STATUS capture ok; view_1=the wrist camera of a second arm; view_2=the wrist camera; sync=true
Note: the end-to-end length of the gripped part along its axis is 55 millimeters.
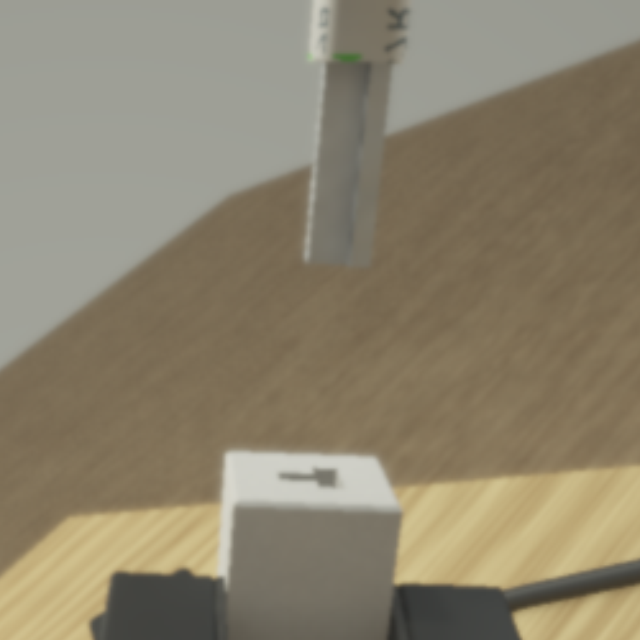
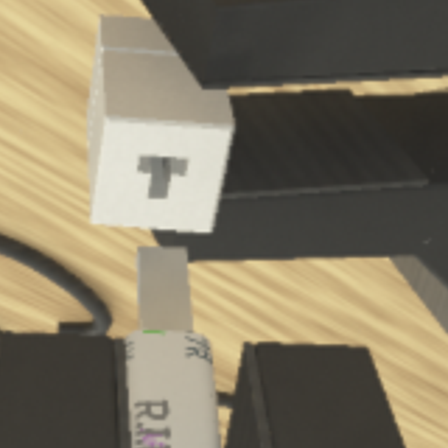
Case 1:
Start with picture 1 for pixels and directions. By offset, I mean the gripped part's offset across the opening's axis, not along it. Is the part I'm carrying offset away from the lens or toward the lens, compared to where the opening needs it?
It's offset away from the lens.
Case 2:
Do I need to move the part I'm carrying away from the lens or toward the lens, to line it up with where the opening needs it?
I need to move it toward the lens.
